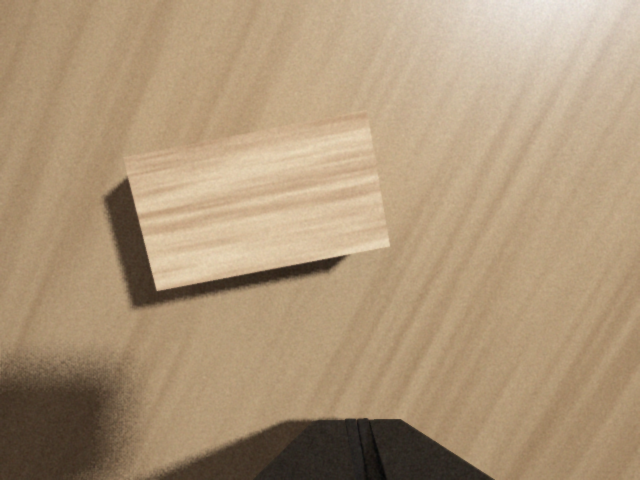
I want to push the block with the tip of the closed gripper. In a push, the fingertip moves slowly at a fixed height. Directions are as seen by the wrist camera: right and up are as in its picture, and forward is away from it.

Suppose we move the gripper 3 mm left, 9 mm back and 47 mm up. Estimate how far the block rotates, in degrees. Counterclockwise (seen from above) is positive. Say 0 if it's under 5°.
19
